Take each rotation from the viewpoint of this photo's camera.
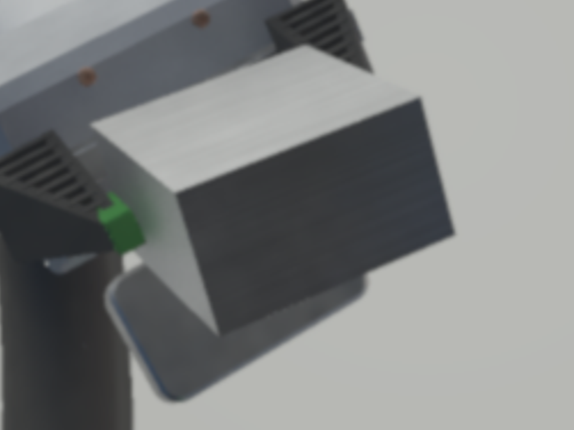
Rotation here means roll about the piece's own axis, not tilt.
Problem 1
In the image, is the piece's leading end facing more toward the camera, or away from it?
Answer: Toward
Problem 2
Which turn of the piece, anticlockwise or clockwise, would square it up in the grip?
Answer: Anticlockwise
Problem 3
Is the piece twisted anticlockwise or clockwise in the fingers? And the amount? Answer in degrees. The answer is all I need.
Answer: Clockwise, 7.5°
